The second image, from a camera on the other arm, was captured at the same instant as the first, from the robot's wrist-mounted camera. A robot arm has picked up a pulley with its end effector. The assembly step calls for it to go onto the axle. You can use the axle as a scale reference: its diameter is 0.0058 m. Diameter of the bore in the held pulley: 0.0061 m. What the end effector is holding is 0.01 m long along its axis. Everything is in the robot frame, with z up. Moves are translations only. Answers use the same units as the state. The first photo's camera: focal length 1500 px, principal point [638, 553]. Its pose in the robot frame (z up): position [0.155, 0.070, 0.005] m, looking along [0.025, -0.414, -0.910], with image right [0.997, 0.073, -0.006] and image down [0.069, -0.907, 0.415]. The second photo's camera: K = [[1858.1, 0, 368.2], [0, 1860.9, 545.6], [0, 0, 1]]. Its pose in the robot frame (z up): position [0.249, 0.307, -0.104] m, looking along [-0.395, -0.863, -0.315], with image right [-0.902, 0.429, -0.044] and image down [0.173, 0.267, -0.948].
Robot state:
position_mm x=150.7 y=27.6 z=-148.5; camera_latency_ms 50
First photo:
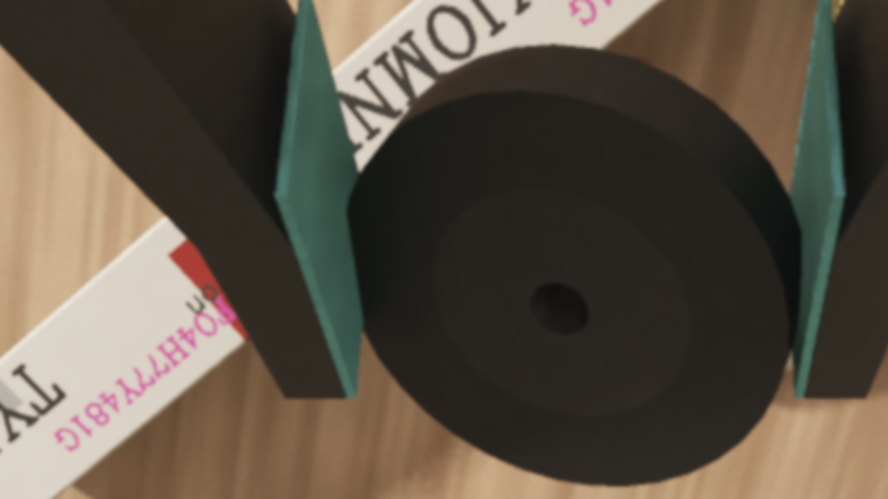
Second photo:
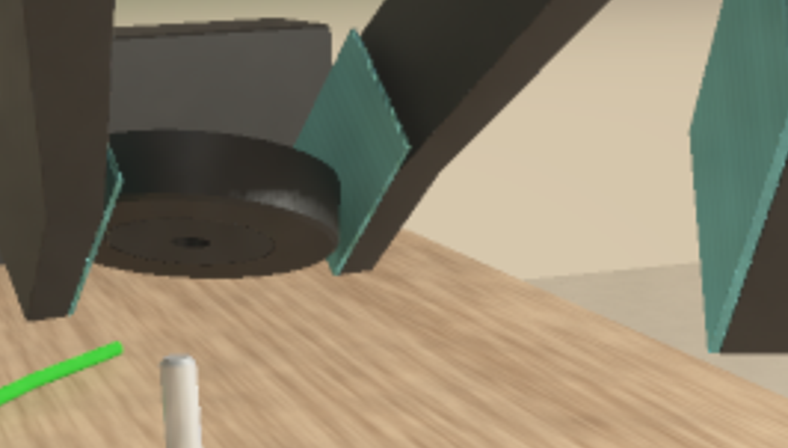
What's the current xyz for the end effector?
x=150.7 y=27.6 z=-148.5

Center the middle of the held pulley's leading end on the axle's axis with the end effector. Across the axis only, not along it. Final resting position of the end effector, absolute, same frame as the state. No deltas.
x=154.4 y=27.9 z=-148.5
